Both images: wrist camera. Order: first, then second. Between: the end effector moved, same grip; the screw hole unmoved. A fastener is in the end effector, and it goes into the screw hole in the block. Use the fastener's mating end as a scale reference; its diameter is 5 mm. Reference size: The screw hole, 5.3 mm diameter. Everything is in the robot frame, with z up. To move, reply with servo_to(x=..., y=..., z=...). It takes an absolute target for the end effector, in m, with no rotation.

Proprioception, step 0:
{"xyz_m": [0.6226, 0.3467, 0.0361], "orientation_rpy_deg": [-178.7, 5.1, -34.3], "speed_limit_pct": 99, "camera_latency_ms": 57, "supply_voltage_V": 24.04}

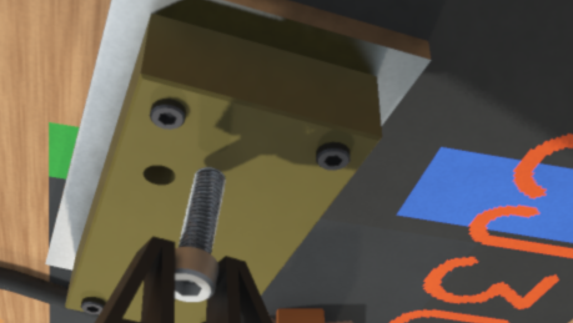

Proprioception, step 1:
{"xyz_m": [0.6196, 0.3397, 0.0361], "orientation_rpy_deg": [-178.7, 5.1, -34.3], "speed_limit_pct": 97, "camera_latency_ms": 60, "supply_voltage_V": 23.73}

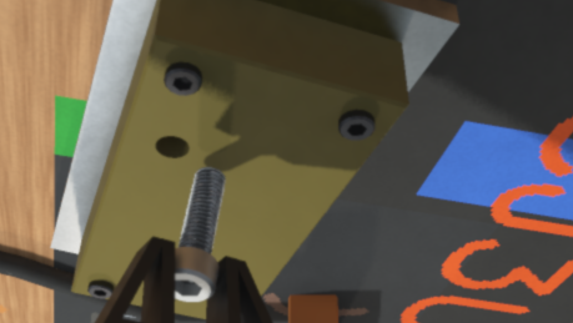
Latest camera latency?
60 ms

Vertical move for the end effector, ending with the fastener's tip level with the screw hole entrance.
servo_to(x=0.6196, y=0.3397, z=0.0336)

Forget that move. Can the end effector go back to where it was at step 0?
servo_to(x=0.6226, y=0.3467, z=0.0361)
